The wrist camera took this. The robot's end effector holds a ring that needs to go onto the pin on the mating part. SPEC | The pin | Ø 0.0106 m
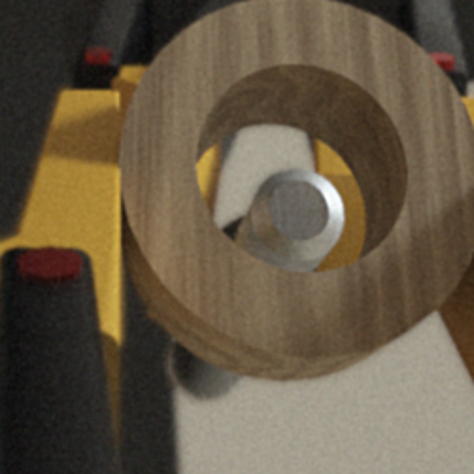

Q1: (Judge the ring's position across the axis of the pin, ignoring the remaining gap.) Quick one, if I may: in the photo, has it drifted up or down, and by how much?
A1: Down, 3 mm
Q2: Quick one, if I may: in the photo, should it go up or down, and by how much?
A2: Up, 3 mm
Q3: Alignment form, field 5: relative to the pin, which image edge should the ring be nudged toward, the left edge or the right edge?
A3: Right edge
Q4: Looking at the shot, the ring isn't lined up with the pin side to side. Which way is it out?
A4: Left
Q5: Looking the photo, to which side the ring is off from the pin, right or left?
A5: Left
